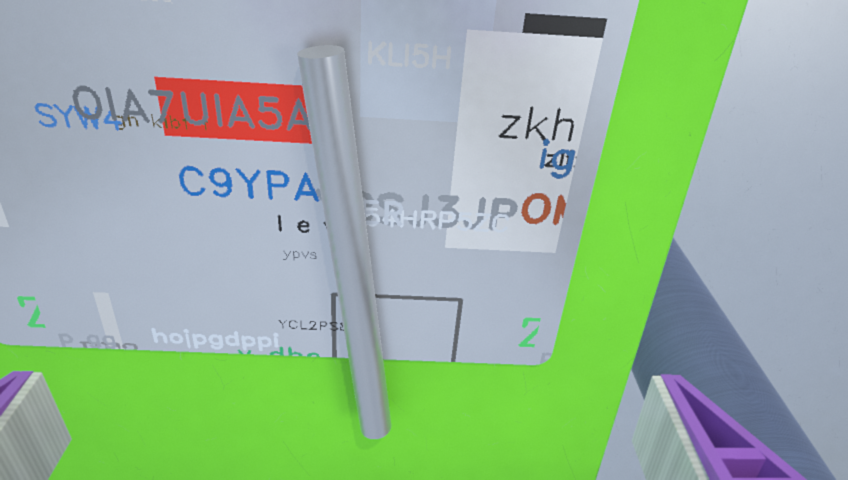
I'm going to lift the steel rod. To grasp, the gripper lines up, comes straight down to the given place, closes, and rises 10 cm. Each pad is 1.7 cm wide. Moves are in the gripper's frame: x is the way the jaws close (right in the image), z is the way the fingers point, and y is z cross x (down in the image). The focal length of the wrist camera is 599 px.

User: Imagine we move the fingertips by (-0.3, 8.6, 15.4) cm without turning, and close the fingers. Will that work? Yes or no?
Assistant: Yes

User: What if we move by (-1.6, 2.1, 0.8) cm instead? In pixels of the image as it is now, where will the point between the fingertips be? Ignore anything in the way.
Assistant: (285, 445)

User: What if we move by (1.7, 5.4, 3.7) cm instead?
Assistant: (434, 439)

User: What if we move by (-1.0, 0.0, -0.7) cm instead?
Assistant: (290, 440)

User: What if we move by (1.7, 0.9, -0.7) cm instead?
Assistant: (447, 476)

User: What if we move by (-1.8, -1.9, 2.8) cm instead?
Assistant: (270, 230)
